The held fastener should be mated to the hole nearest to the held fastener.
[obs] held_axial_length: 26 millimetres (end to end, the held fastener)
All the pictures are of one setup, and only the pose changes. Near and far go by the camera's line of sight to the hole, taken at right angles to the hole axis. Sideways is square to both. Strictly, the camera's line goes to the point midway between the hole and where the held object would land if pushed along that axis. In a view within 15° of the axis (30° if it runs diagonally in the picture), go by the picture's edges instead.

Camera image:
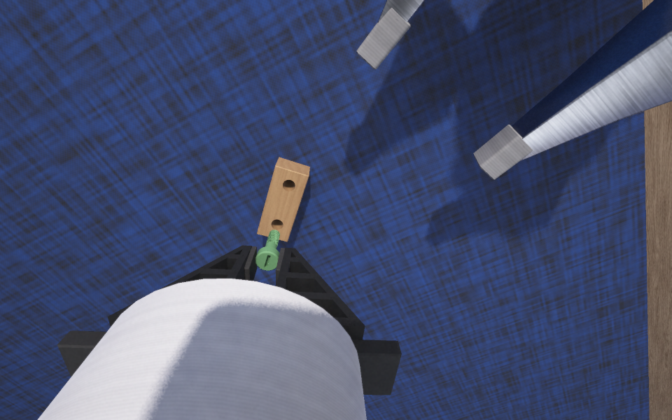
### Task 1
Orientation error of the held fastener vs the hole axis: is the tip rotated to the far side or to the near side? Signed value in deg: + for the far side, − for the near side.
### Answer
0
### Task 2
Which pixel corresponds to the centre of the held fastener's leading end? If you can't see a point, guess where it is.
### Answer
[274, 234]
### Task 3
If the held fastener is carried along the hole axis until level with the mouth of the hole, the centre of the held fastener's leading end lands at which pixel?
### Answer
[277, 224]

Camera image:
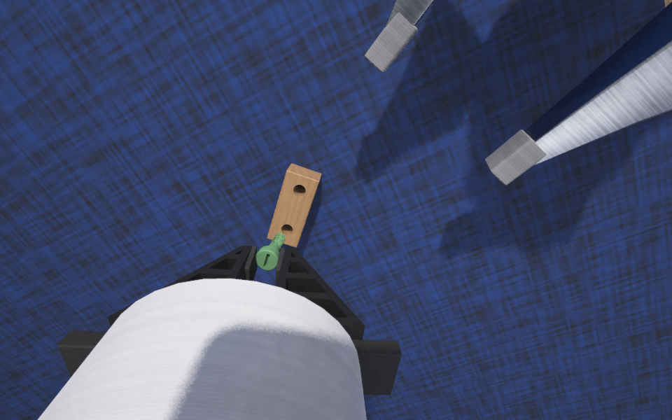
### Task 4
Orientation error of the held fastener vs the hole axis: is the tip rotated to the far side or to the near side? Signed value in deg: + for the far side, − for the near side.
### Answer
1
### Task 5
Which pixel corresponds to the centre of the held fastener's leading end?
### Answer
[280, 237]
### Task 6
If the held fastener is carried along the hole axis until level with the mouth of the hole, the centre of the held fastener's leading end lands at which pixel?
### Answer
[284, 229]

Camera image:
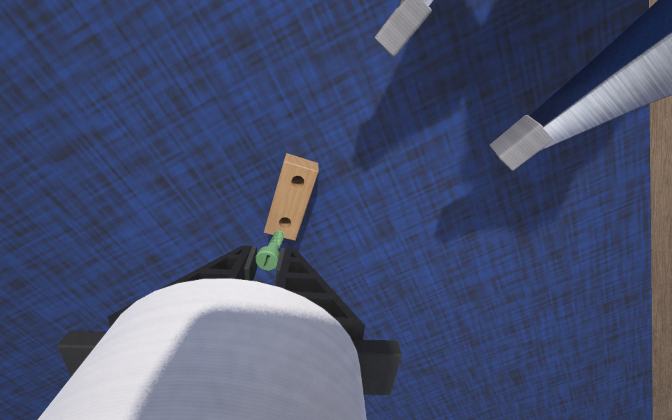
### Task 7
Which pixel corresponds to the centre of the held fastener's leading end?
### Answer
[279, 235]
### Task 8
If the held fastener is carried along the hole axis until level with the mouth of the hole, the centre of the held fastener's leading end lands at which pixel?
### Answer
[280, 229]

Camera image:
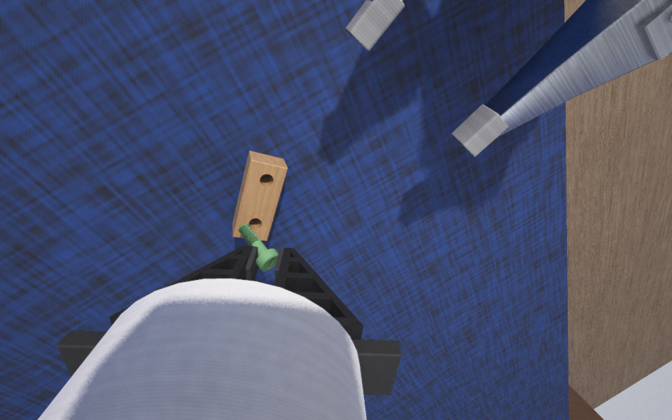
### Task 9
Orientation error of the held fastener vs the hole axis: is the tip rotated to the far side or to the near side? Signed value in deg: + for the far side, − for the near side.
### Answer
-24
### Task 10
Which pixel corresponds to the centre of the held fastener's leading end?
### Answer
[243, 227]
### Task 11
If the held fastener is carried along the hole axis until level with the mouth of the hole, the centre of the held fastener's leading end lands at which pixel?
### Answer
[243, 222]

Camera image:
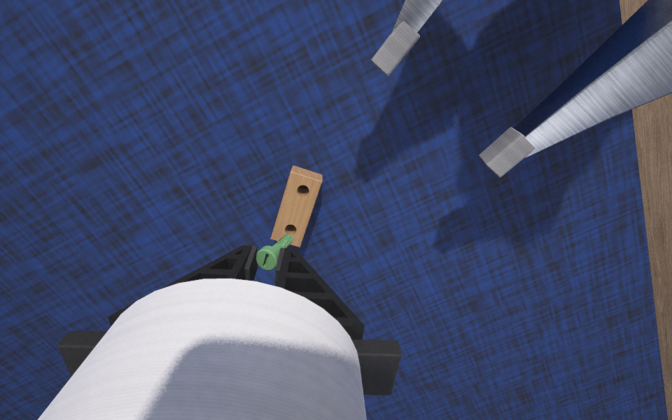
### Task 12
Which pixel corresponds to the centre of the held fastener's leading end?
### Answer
[288, 238]
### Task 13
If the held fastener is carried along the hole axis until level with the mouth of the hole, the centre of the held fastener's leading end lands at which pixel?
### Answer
[290, 227]

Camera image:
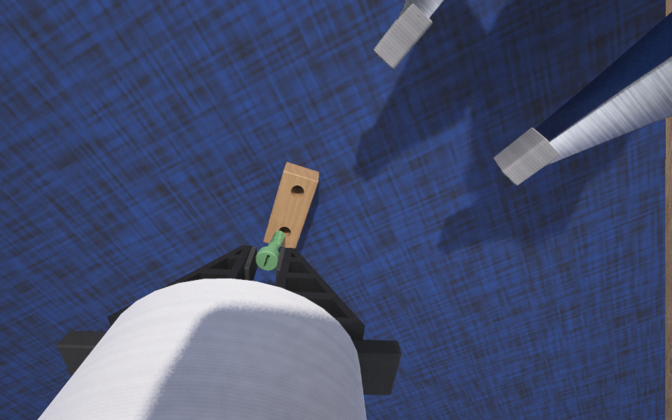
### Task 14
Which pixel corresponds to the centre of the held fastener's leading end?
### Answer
[279, 235]
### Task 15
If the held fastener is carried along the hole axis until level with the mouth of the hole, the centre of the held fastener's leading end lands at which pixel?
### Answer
[280, 232]

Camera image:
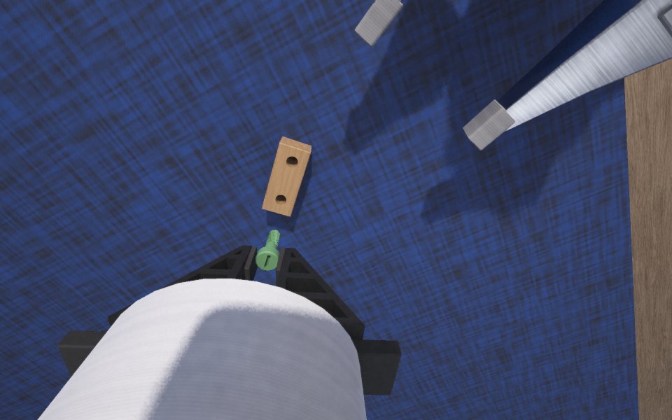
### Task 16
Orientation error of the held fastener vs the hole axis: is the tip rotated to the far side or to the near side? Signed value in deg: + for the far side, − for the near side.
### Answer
0
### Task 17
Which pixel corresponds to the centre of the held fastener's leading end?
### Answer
[274, 234]
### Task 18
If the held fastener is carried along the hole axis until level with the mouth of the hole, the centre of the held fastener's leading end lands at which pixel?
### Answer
[280, 211]
